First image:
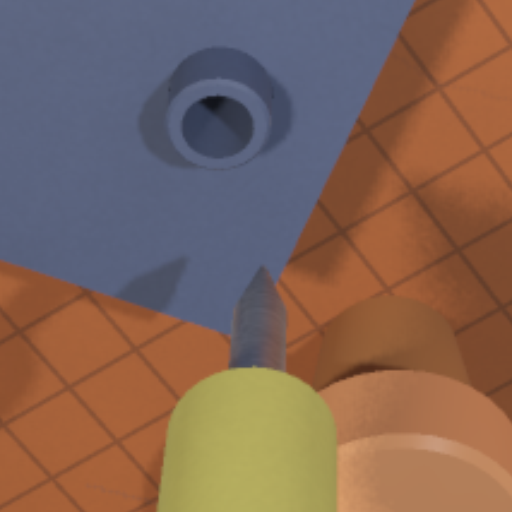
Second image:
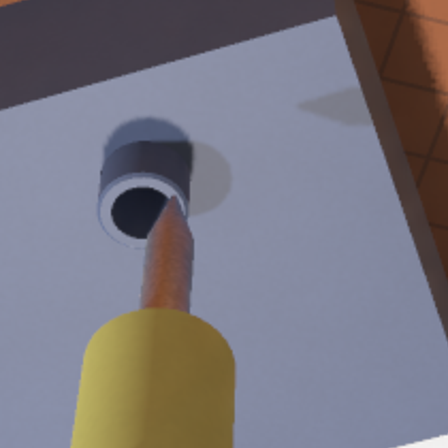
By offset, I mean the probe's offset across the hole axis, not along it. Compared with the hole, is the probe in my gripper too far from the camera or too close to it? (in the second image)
It's too close to the camera.
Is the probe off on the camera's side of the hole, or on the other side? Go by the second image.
the camera's side
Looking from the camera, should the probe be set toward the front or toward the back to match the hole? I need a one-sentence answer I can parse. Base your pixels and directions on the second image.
It should be set toward the back.
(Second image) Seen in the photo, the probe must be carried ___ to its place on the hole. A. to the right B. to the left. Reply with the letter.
B
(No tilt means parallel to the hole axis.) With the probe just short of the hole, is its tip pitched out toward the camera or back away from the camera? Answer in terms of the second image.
Out toward the camera
